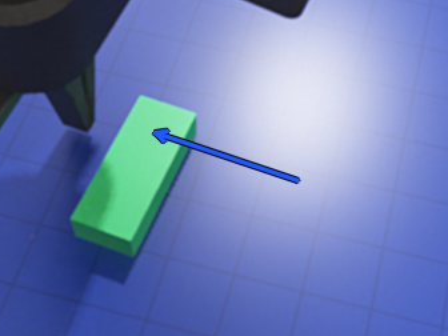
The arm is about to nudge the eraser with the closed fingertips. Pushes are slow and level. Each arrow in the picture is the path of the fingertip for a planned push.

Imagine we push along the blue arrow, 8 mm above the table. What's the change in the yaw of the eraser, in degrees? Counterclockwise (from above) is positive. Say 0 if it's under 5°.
27
